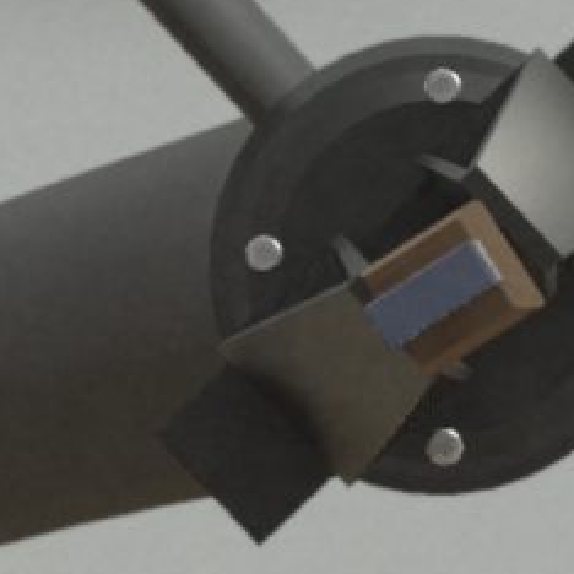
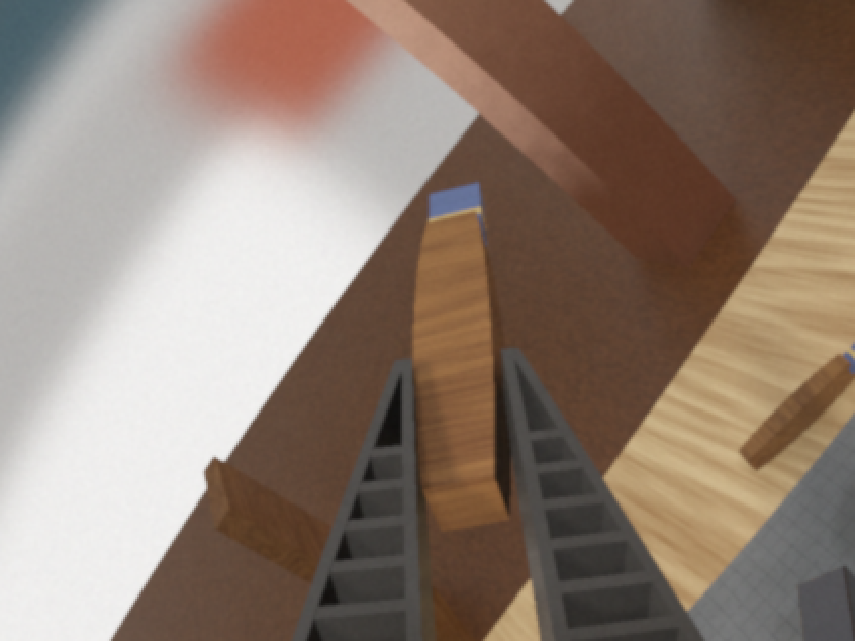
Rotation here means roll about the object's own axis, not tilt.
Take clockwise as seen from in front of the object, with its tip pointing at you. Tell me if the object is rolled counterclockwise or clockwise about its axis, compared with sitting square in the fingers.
Clockwise
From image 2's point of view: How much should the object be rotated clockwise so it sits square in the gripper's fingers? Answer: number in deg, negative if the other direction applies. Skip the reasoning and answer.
11
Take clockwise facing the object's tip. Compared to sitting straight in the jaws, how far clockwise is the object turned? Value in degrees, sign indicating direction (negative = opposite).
11
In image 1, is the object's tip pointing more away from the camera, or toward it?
Toward
